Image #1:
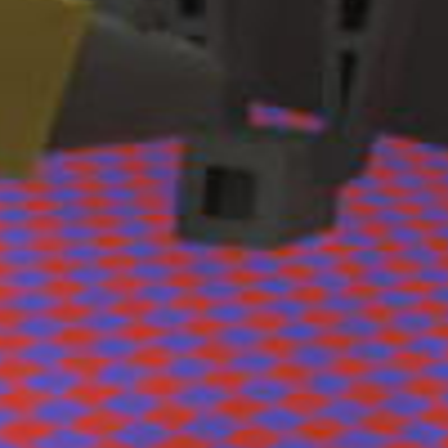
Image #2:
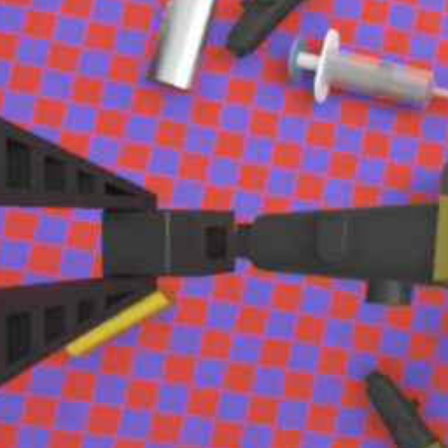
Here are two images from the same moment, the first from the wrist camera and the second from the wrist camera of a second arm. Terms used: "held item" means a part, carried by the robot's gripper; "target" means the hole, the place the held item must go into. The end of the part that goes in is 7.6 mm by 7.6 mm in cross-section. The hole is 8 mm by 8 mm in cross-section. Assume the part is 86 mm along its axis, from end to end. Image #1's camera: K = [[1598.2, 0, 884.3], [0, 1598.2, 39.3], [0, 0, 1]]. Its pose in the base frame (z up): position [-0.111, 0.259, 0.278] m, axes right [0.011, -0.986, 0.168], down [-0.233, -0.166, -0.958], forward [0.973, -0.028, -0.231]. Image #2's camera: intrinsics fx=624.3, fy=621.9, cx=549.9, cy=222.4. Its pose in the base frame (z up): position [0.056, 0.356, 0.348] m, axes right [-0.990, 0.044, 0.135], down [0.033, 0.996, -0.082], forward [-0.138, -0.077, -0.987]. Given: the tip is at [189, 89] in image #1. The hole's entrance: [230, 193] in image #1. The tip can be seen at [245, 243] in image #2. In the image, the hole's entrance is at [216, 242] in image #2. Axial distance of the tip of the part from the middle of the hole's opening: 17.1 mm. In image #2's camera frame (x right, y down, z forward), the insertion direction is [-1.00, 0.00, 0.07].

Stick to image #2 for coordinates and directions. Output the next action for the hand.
Swing the part's back end 5° away from the camera, pivoting on its tip. Roll it 12° counterclockwise, as seen from its back end. Shift the part 16.7 mm away from the camera. Then push it straight in.
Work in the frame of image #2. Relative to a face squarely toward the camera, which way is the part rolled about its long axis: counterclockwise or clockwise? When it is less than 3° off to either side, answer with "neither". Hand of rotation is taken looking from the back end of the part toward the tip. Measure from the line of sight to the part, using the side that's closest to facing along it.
Clockwise
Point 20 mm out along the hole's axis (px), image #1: [167, 210]
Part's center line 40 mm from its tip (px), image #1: [30, 74]
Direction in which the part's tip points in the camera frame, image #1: [0.02, 0.07, 1.00]
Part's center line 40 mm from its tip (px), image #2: [418, 245]
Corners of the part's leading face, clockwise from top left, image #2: [236, 222], [258, 229], [253, 263], [231, 257]
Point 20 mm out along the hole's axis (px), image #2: [294, 242]
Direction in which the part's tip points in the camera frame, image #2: [-0.99, -0.01, 0.17]
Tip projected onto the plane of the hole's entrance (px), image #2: [171, 243]
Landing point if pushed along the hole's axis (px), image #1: [241, 83]
